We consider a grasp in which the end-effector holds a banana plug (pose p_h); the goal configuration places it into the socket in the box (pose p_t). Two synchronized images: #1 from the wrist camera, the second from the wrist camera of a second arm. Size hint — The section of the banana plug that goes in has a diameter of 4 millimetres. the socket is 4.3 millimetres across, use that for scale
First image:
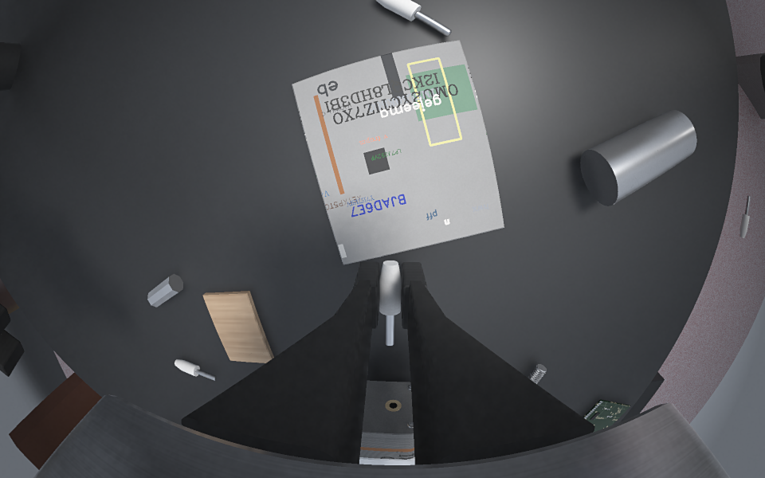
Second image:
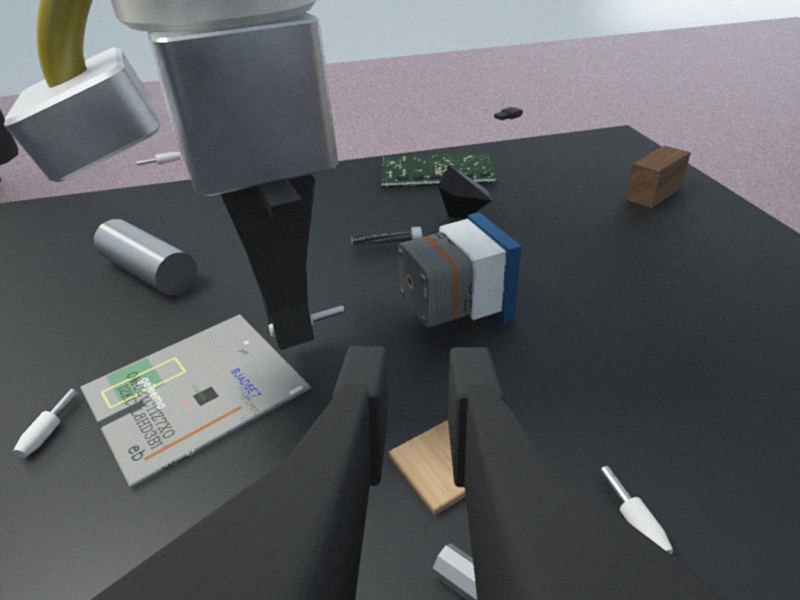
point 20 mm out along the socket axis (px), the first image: (394, 379)
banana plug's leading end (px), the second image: (344, 308)

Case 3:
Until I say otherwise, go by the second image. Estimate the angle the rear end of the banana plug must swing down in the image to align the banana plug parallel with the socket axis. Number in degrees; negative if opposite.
0
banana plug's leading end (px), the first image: (389, 344)

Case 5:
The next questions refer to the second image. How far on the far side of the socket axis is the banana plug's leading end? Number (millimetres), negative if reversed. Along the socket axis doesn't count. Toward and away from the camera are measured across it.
-0.3
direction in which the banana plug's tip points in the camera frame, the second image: [0.91, -0.28, 0.31]
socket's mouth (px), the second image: (409, 281)
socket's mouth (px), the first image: (393, 405)
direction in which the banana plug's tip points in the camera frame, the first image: [0.00, 0.96, 0.28]
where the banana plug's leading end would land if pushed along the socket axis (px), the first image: (388, 401)
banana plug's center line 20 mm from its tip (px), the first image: (390, 305)

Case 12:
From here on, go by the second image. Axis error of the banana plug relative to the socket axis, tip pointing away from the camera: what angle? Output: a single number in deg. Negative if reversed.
0
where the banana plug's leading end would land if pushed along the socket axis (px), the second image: (412, 288)
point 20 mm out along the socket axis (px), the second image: (375, 291)
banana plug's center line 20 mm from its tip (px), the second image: (307, 320)
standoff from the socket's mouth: 39.3 mm

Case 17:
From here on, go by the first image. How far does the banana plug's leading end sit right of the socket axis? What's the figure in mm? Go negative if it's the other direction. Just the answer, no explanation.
-2.5
